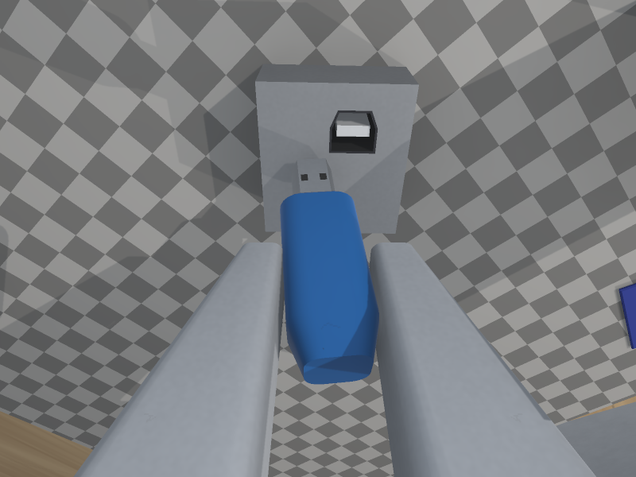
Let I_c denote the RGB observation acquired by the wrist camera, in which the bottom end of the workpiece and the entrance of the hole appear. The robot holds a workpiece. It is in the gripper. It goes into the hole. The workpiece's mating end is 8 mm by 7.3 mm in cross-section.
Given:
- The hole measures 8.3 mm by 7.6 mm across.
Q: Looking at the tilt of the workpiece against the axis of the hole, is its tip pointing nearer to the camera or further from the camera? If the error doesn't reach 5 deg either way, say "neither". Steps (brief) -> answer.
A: Tip at (311, 172)
30 mm back along its center line: (328, 297)
If it were straight, that would be at (308, 267)
The difference has a component of 34.5 px further from the camera
At about 5.06 px/mm, that's 34.5 / 5.06 = 6.8 mm
Its back end leans asin(6.8 / 30) = 13° that way, so its tip points nearer to the camera
=> Nearer
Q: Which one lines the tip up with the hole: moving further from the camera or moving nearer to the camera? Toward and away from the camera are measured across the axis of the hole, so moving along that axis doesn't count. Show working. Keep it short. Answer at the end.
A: Tip at (311, 172), hole at (353, 132)
Gap along the axis ≈ 1.3 mm
Pushed straight in, it lands at (311, 170)
Its miss has a component of 34.0 px further from the camera
Scale that way ≈ 4.69 px/mm
Offset = 34.0 / 4.69 = 7.2 mm
=> Nearer
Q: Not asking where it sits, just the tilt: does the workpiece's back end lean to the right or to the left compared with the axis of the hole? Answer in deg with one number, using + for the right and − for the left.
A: +5
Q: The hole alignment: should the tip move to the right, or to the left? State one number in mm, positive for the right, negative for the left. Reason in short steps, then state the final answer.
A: Tip at (311, 172), hole at (353, 132)
Gap along the axis ≈ 1.3 mm
Pushed straight in, it lands at (311, 170)
Its miss has a component of 44.7 px to the left
Scale that way ≈ 5.03 px/mm
Offset = 44.7 / 5.03 = 8.9 mm
=> +8.9
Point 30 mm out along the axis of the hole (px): (369, 216)
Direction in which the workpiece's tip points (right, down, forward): [-0.10, -0.74, 0.66]
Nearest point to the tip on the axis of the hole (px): (354, 135)
